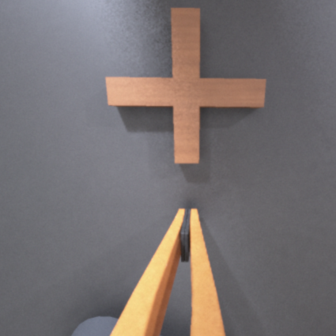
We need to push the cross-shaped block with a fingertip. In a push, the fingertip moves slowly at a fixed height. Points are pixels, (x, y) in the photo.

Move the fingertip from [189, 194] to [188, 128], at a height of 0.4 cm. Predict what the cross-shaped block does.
It slides along with almost no turn.
